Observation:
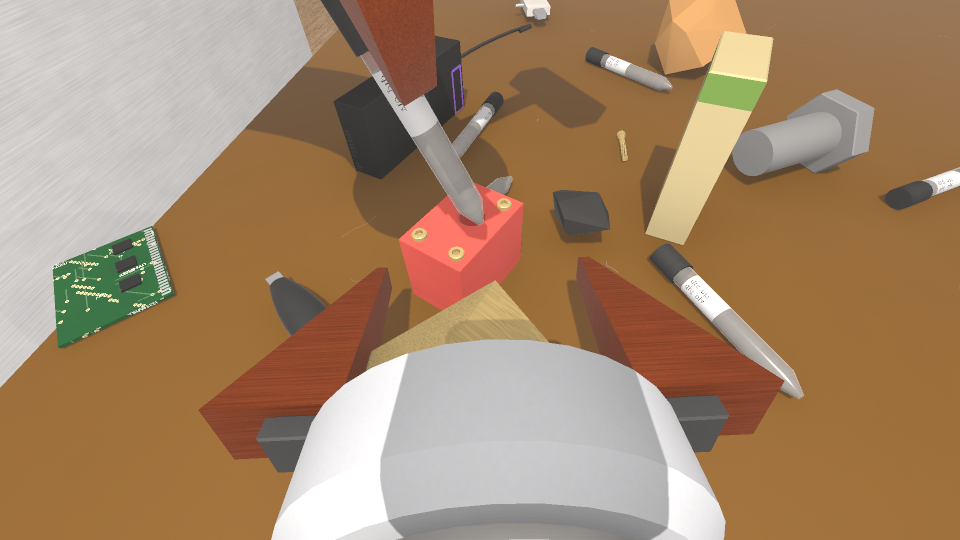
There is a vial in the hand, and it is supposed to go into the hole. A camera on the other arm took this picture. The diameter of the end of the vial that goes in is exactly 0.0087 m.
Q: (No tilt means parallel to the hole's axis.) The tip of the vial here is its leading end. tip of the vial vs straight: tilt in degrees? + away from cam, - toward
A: -10°
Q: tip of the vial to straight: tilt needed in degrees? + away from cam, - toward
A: +10°
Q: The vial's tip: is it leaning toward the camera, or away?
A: toward
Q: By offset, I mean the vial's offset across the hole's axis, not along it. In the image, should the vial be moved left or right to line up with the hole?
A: Left
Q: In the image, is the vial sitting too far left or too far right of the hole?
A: Right
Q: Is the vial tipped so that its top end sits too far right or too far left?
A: left
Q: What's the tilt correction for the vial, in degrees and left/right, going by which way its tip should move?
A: 24° left
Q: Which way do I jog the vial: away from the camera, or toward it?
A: away
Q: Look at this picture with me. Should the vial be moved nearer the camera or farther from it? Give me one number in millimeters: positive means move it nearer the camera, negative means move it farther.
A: -19.7 mm
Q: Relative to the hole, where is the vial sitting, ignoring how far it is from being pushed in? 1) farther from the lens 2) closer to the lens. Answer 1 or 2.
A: 2
